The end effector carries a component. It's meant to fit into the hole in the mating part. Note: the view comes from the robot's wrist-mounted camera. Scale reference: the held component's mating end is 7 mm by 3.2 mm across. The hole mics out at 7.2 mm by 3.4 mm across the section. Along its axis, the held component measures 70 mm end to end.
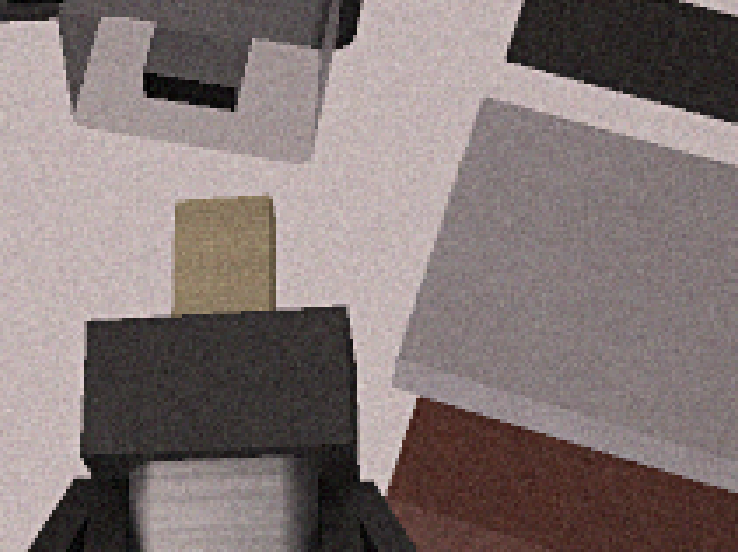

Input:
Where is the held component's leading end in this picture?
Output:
(225, 208)
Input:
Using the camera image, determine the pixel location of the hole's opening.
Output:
(189, 92)
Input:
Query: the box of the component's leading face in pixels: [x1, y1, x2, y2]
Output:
[174, 193, 276, 222]
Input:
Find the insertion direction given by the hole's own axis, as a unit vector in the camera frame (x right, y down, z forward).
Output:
[0.21, -0.90, 0.38]
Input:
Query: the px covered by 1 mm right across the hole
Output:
13.1
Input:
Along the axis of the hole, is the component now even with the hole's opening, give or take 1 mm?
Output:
No
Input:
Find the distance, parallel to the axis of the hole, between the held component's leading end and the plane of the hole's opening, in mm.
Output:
11.0 mm
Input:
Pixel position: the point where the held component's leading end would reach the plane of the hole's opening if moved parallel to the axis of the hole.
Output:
(255, 81)
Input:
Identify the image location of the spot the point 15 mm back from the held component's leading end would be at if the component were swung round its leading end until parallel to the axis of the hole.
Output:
(182, 396)
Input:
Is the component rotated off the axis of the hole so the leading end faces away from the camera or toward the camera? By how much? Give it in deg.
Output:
3.5° away
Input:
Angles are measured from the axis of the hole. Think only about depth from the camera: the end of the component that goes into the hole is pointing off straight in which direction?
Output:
Away from the camera
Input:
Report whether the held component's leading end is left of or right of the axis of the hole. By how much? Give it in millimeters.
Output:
4.6 mm right
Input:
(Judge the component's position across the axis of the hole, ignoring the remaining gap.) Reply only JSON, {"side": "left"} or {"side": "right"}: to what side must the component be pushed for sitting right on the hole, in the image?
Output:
{"side": "left"}
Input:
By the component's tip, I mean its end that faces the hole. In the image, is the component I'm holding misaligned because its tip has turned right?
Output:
No
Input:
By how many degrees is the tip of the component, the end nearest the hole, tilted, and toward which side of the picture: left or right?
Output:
10.7° to the left
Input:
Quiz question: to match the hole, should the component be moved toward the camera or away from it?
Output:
Away from it
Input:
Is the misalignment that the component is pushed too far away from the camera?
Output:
No
